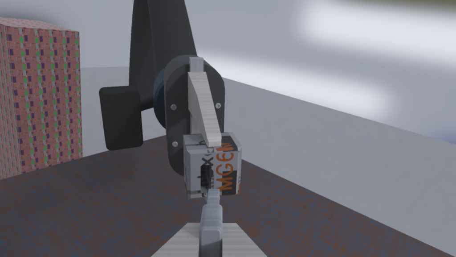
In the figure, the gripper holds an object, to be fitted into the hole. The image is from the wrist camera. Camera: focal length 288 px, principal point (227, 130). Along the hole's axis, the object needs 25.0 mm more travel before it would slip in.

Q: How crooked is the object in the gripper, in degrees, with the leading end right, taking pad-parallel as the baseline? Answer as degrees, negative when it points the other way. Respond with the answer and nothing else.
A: 0
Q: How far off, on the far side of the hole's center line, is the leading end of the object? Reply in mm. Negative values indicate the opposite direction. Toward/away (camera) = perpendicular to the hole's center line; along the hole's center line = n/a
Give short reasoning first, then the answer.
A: Leading end at (213, 203), hole at (205, 178)
Gap along the axis ≈ 25.0 mm
Pushed straight in, it lands at (206, 179)
Its miss has a component of 0.4 px away from the camera
Scale that way ≈ 1.43 px/mm
Offset = 0.4 / 1.43 = 0.3 mm
Final answer: 0.3
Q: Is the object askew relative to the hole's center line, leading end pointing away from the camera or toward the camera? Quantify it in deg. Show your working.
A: Leading end at (213, 203)
30 mm back along its center line: (211, 235)
If it were straight, that would be at (226, 244)
The difference has a component of 12.5 px toward the camera
At about 1.83 px/mm, that's 12.5 / 1.83 = 6.8 mm
Its tail end leans asin(6.8 / 30) = 13° that way, so its leading end points away from the camera
Final answer: 13° away
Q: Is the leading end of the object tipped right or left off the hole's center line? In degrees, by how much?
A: 9° right
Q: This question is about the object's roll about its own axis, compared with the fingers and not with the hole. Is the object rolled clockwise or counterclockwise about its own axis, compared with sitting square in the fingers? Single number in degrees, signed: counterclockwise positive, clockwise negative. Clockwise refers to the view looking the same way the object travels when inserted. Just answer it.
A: 0
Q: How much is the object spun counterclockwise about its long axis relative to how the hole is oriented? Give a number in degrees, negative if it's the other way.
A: 0
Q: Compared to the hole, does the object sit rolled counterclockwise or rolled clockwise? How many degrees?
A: 0°
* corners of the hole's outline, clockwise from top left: (200, 165), (211, 164), (211, 191), (200, 192)
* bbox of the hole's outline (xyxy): [200, 164, 211, 192]
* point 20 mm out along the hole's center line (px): (211, 197)
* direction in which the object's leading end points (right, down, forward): [-0.02, -0.19, 0.98]
